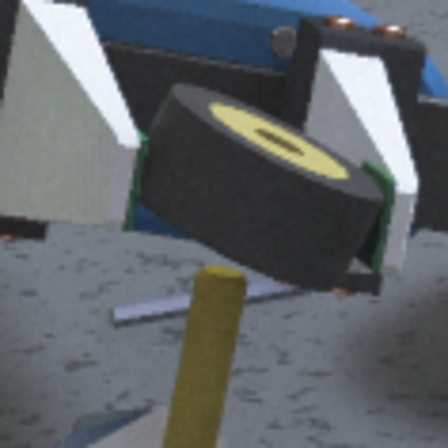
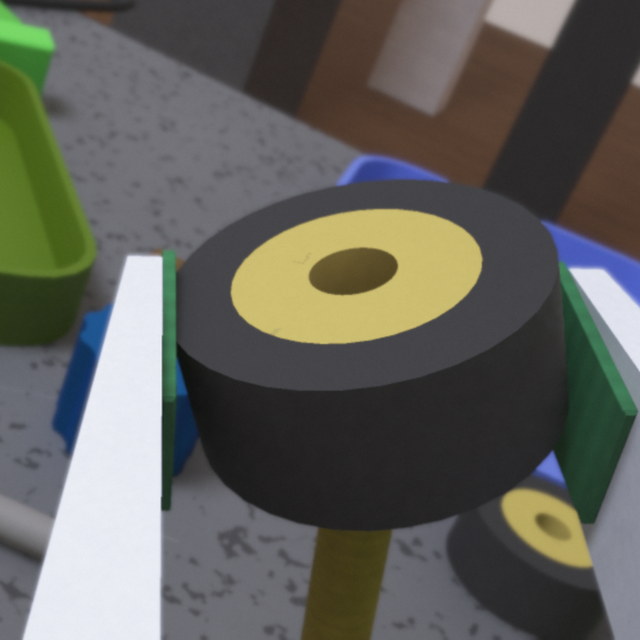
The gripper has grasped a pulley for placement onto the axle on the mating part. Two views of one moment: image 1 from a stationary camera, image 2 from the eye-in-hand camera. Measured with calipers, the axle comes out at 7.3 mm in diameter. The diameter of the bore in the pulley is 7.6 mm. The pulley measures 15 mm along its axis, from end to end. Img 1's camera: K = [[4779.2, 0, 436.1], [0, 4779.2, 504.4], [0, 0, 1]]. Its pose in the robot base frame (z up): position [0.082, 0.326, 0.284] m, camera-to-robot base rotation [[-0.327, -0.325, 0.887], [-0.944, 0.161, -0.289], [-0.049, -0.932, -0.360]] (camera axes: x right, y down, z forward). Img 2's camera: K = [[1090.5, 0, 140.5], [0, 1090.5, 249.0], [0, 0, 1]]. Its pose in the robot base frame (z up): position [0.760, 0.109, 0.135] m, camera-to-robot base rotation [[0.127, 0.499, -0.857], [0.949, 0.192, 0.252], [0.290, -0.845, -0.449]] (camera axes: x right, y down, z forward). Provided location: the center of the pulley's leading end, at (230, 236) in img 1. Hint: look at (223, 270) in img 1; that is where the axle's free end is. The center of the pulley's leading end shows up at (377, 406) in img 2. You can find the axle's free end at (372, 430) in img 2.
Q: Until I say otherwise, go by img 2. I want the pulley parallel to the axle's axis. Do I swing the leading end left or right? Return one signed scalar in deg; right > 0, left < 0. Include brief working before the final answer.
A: Leading end at (377, 406)
10 mm back along its center line: (361, 316)
If it were straight, that would be at (393, 315)
The difference has a component of 31.8 px left
At about 11.77 px/mm, that's 31.8 / 11.77 = 2.7 mm
Its tail end leans asin(2.7 / 10) = 16° that way, so its leading end points right
So: -16
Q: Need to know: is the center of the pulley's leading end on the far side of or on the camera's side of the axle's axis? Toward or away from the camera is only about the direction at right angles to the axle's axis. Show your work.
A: Img 2: leading end at (377, 406), axle at (372, 430)
Img 1: leading end at (230, 236), axle at (223, 270)
Let g be the gap along the axis, d the offset away from img 2's camera, and s the offset to the right in img 2
s ≈ 0.1 mm
In img 2 it looks 2.2 mm out along the axis: 0.79 g + 0.61 d = 2.2
In img 1 it looks 4.8 mm out along the axis: 0.97 g - 0.23 d + 0.02 s = 4.8
Solving: g = 4.4 mm, d = -2.1 mm
So: camera's side
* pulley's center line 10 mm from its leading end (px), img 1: (263, 172)
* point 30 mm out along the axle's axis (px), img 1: (264, 59)
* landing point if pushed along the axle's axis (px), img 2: (370, 444)
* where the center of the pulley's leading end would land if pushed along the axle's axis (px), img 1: (224, 267)
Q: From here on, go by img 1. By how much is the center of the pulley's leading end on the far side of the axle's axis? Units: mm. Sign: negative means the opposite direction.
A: 2.1
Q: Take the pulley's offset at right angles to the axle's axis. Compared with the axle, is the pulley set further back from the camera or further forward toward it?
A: Further back
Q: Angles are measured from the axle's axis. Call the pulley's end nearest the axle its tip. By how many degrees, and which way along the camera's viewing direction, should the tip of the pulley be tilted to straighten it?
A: 2° away from the camera
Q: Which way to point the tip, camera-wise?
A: Away from the camera.
